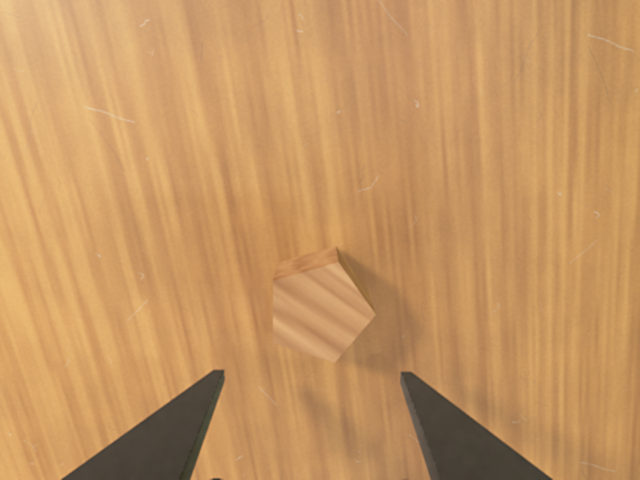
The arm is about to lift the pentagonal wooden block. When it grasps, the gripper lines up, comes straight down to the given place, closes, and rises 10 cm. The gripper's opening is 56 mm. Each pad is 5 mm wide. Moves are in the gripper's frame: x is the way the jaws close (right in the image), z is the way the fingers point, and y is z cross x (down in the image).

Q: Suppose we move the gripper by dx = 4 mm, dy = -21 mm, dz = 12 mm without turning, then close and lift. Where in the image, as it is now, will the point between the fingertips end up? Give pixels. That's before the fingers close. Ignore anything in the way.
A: [326, 301]

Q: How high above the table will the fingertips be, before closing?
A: 11 mm

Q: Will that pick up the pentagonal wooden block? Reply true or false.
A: true

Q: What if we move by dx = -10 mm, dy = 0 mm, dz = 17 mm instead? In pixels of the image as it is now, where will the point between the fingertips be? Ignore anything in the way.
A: [283, 348]

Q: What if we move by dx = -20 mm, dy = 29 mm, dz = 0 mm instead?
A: [251, 452]
